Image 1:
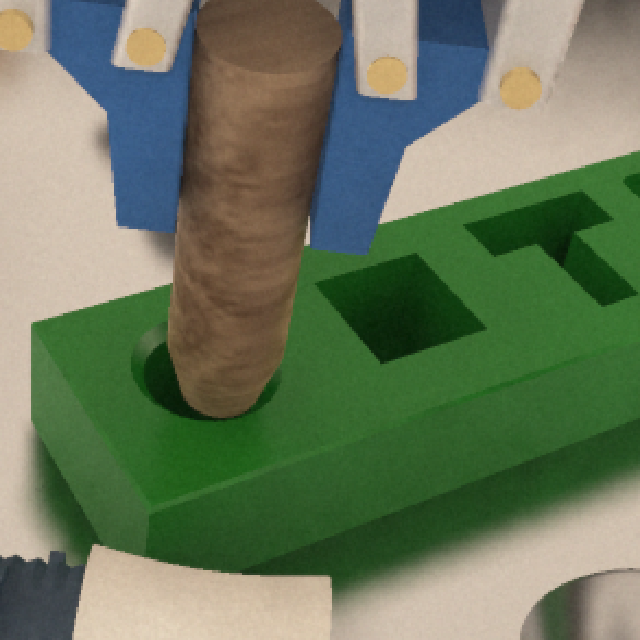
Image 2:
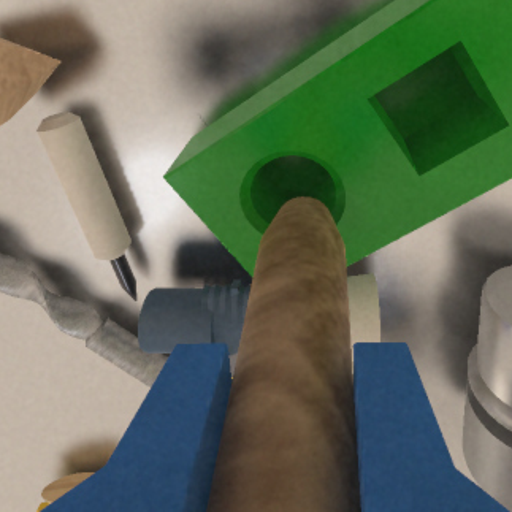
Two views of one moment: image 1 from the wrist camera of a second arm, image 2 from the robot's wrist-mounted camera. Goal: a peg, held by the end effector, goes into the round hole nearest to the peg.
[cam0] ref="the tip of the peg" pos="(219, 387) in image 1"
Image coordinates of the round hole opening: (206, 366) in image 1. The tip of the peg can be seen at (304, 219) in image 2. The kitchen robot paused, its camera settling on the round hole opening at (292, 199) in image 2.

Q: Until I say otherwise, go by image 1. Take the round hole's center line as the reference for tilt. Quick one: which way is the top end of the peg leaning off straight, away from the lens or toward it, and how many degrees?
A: Toward the lens, 4°
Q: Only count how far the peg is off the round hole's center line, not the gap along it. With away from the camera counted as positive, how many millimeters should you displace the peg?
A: 5 mm
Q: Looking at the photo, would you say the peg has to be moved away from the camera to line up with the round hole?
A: Yes
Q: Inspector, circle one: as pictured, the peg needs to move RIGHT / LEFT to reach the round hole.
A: Left
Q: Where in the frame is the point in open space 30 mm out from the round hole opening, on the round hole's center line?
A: (224, 213)
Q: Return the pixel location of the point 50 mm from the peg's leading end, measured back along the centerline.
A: (255, 129)
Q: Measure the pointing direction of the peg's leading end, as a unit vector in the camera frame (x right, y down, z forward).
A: [-0.08, 0.67, 0.74]
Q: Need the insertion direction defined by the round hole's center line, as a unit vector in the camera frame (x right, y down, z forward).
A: [-0.09, 0.72, 0.68]
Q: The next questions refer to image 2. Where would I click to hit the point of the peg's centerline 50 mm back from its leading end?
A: (286, 488)
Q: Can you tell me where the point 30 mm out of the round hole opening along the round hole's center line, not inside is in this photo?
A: (278, 301)
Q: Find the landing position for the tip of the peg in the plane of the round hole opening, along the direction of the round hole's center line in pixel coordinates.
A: (304, 217)
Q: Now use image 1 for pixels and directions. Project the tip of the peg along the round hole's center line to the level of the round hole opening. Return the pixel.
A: (219, 389)
